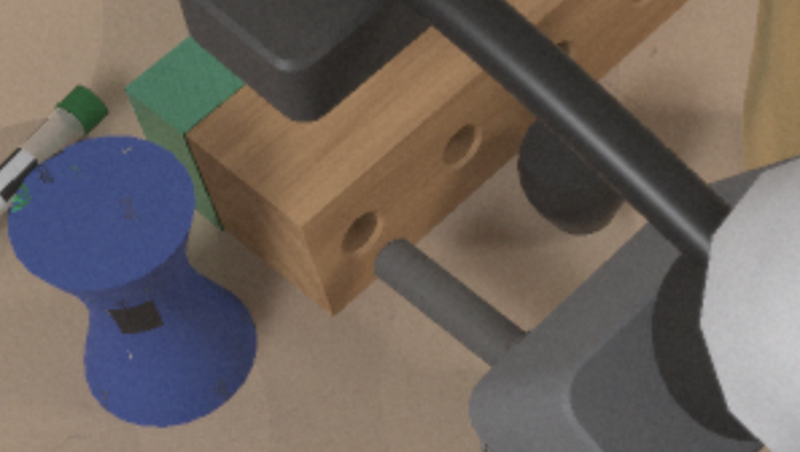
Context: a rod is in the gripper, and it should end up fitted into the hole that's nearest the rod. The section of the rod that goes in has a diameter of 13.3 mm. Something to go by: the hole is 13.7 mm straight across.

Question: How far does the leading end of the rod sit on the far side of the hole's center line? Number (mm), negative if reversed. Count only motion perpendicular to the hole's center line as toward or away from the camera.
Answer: -0.1
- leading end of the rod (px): [388, 255]
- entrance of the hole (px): [362, 234]
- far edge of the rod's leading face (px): [396, 261]
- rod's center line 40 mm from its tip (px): [491, 336]
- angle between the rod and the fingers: 53 deg
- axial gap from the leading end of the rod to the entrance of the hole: 10.7 mm
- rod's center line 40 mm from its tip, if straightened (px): [491, 336]
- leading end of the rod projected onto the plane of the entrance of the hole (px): [362, 234]
